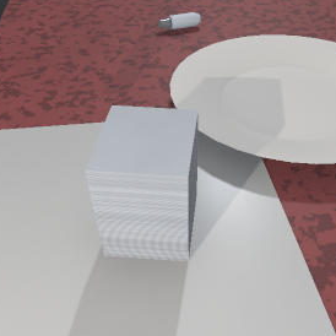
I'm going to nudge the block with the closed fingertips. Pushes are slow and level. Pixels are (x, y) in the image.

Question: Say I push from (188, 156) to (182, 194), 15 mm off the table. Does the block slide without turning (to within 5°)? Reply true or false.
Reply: false
